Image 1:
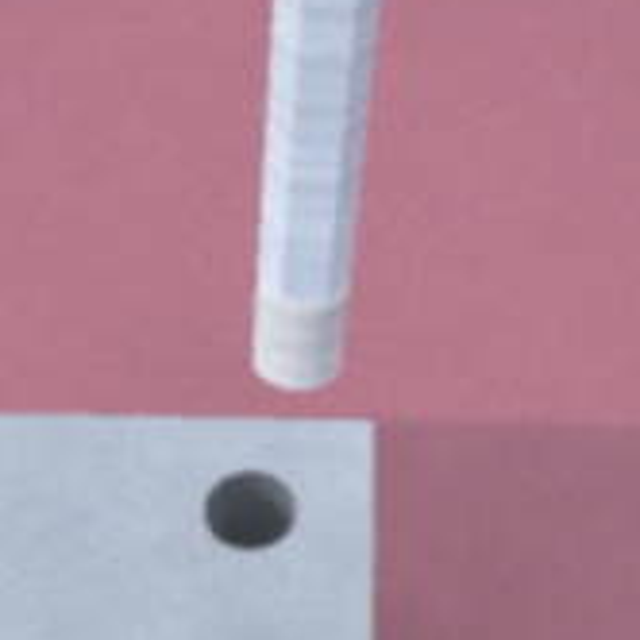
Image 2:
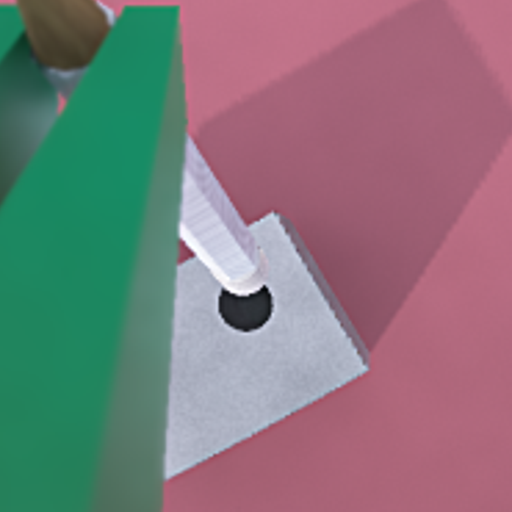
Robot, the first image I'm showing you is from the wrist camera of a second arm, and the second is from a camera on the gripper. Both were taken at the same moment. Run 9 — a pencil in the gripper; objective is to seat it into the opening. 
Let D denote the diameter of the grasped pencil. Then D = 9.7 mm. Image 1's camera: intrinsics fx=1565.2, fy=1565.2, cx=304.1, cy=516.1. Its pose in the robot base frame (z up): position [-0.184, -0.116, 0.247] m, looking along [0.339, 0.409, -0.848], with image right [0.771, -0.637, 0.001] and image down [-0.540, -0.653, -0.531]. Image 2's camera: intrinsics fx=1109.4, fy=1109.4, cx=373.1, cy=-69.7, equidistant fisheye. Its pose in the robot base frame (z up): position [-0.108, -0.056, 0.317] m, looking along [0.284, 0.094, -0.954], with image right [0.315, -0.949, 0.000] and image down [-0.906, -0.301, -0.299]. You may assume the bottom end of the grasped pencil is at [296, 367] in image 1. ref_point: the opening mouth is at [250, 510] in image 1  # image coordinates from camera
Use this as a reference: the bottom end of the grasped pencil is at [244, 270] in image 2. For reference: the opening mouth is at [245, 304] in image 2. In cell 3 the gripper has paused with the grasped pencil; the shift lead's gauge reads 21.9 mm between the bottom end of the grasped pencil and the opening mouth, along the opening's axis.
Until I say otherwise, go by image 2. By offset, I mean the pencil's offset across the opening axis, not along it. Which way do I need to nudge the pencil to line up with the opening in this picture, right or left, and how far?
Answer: Left, 2.2 mm

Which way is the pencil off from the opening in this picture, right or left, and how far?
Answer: Right, 2.2 mm

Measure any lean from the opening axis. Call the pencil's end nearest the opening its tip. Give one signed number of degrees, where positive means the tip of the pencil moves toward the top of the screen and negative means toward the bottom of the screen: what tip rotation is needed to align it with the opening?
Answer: 13

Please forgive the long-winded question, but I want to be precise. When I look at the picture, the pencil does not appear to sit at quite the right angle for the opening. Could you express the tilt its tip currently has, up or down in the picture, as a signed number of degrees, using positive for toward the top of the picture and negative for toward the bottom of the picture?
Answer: -13°

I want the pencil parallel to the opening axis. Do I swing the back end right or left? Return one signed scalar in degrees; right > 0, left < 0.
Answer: 3

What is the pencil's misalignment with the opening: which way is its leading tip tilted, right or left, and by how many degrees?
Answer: Right, 3 degrees

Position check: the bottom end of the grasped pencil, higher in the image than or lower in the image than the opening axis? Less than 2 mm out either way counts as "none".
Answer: Higher

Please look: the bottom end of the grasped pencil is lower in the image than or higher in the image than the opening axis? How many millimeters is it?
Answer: 7.1 mm higher
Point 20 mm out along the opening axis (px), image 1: [245, 413]
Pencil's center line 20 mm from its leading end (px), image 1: [309, 217]
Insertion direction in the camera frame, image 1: [0.00, 0.53, 0.85]
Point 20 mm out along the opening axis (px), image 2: [233, 307]
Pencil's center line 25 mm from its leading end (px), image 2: [219, 237]
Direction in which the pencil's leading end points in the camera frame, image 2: [0.06, 0.50, 0.86]
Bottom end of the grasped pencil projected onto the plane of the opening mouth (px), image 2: [256, 270]
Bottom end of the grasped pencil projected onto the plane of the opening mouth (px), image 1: [297, 476]

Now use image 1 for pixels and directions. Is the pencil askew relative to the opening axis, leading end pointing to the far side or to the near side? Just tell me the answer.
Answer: Near side

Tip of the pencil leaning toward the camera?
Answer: Yes

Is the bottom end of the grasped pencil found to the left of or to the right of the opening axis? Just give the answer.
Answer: Right

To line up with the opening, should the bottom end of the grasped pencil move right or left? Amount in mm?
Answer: 5.8 mm left
